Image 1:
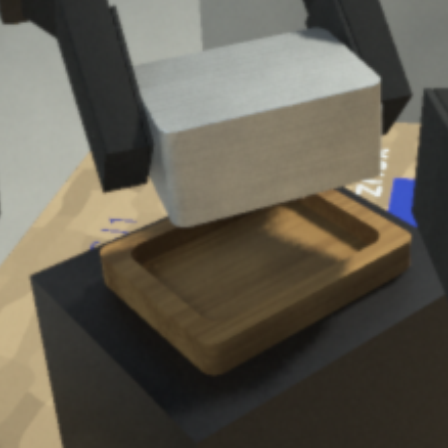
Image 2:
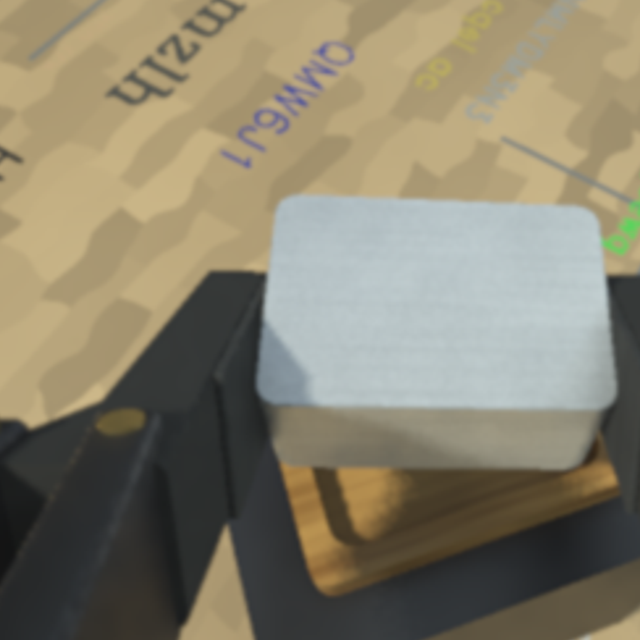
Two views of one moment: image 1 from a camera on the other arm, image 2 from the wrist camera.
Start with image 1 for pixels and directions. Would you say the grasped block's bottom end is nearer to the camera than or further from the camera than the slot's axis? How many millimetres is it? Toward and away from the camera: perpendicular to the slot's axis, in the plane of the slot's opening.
Further, 1 mm

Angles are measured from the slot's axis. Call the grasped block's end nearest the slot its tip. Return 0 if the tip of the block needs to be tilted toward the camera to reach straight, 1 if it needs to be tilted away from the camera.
0

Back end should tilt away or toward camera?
away

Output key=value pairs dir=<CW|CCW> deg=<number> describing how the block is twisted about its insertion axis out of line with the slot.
dir=CW deg=19

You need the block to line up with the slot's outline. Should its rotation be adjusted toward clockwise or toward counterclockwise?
It should be adjusted toward counterclockwise.

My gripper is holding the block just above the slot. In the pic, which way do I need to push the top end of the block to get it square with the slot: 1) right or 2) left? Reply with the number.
1

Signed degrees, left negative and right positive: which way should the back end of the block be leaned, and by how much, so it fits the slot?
+2°
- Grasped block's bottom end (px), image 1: (258, 164)
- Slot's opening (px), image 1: (256, 243)
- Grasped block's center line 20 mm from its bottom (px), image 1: (251, 93)
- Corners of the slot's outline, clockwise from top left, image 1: (123, 250), (289, 177), (388, 236), (214, 327)
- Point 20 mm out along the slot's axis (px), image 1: (253, 176)
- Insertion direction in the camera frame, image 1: [0.03, 0.88, 0.48]
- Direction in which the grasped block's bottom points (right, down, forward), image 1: [0.07, 0.86, 0.50]
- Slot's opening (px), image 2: (443, 413)
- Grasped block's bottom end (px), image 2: (433, 369)
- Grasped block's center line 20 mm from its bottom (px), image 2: (439, 312)
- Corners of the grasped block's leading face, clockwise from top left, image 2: (292, 276), (571, 285), (587, 469), (273, 467)
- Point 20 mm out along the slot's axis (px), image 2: (443, 370)
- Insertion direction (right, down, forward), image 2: [-0.07, 0.48, 0.88]
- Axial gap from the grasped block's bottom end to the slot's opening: 23 mm
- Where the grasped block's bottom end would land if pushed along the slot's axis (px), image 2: (434, 417)
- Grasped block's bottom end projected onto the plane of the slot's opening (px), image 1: (261, 240)

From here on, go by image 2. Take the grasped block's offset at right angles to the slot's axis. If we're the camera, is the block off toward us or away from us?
toward us

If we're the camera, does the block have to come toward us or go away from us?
away from us

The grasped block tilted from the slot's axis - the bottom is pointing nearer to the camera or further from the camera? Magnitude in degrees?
Nearer, 1°

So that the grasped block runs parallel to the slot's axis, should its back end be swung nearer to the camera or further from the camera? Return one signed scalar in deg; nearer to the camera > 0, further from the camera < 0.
1
